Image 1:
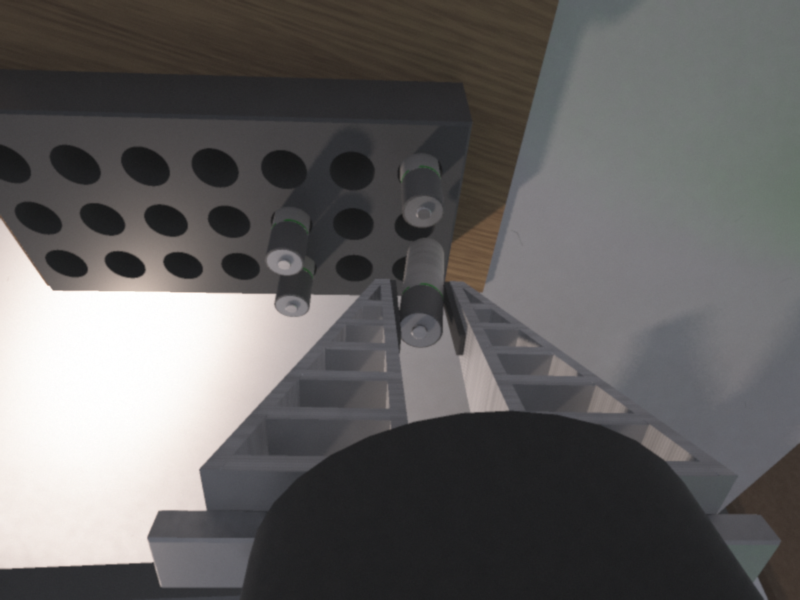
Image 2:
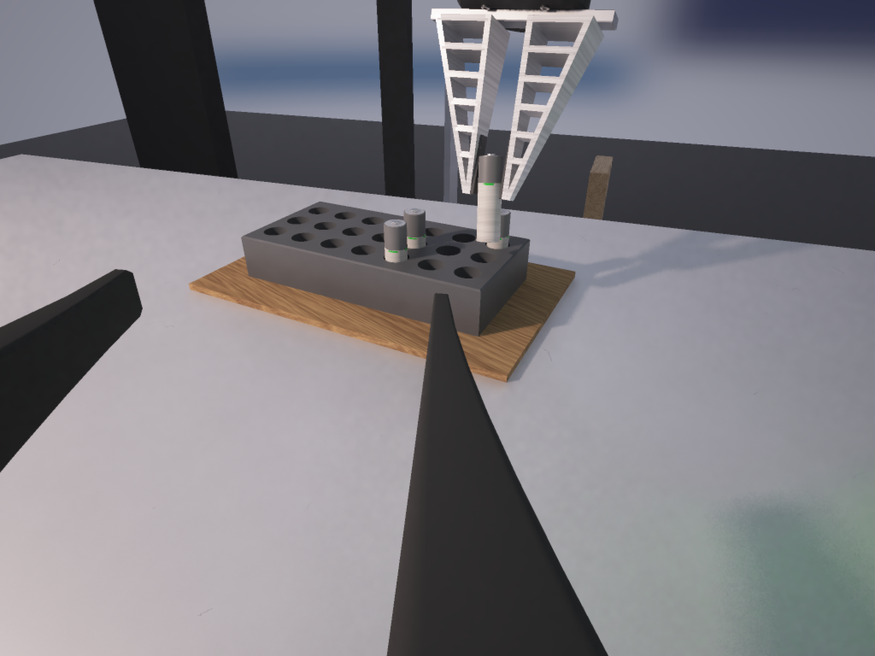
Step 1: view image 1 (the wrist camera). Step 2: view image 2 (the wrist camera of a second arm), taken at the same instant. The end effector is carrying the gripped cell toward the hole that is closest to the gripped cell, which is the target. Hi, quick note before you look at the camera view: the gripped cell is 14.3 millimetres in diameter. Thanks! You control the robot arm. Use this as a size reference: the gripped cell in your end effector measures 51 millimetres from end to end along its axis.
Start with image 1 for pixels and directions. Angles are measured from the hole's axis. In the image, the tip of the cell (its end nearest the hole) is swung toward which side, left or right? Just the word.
right

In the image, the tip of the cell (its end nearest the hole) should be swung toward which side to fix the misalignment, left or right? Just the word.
left

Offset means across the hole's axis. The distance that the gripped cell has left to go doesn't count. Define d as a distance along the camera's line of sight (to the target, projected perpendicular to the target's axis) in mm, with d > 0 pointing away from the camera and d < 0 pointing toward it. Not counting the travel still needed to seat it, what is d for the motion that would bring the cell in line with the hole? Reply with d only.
-4.0

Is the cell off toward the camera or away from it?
away

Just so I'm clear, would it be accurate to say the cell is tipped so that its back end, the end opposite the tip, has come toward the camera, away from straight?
Yes

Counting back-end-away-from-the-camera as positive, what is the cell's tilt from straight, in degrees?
-15 degrees

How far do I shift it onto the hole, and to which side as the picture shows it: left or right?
3.3 mm to the left

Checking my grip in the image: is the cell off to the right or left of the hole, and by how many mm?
Right, 3.3 mm
